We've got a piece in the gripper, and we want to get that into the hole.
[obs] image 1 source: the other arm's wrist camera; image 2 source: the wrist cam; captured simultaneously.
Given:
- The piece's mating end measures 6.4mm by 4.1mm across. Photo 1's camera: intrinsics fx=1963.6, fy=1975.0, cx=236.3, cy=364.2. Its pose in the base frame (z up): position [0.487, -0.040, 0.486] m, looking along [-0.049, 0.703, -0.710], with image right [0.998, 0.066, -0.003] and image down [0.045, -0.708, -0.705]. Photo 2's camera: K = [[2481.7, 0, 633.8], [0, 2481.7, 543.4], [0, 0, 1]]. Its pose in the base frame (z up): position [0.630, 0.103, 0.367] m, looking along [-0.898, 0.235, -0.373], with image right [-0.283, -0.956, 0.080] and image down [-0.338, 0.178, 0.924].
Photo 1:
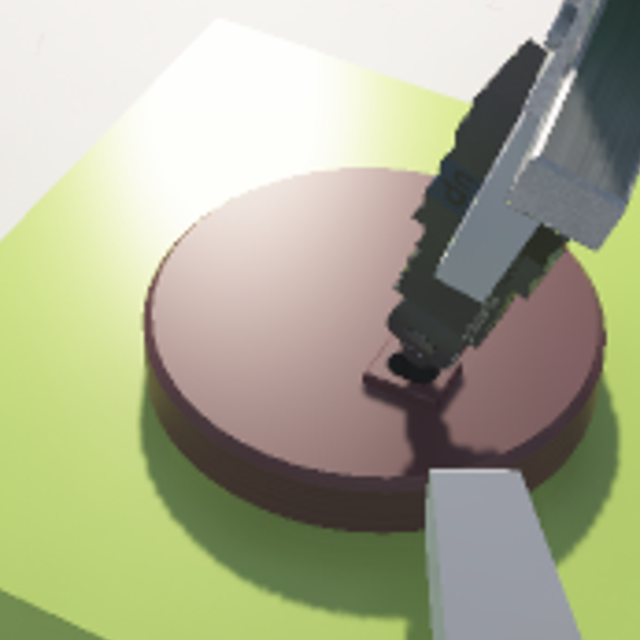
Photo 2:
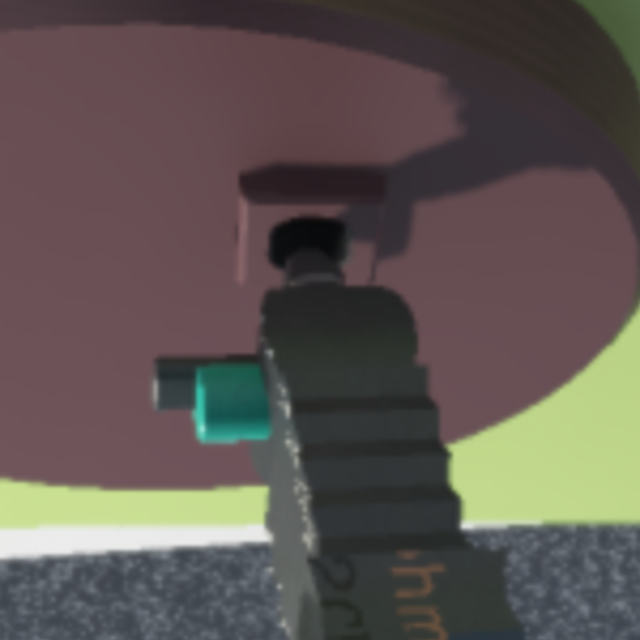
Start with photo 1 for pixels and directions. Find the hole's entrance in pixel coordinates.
x=413, y=367

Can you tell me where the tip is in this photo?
x=416, y=355

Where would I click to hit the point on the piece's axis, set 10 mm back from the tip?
x=438, y=319

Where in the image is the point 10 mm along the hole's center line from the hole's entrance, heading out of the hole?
x=417, y=316

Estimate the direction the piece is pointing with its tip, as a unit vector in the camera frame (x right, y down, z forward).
[-0.22, 0.49, 0.84]

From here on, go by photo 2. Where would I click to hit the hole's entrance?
x=310, y=246

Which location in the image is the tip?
x=306, y=273

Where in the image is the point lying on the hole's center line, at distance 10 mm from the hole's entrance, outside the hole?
x=315, y=386

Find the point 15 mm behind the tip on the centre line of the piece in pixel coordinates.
x=343, y=444

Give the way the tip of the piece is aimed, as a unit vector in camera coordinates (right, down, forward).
[-0.23, -0.75, 0.62]

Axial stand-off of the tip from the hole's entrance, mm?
2.1 mm

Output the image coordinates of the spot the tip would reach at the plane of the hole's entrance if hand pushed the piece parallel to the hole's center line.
x=305, y=244

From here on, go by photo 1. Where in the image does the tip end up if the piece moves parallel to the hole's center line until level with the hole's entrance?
x=415, y=366

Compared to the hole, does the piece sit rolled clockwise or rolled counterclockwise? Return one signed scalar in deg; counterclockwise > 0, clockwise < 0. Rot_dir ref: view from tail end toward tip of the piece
-4

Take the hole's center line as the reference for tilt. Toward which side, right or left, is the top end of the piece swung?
right

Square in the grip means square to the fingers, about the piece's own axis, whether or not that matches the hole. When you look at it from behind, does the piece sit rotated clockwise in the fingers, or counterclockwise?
clockwise

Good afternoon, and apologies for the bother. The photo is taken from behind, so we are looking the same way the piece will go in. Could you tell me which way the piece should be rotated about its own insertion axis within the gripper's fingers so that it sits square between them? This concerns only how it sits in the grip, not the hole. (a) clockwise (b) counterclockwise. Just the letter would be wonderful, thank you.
b

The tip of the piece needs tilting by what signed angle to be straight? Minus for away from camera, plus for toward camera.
+13°

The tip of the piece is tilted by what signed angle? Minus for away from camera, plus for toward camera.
-13°

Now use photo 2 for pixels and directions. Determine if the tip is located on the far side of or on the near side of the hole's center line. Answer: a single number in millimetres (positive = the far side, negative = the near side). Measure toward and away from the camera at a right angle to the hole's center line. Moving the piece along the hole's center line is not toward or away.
-0.2
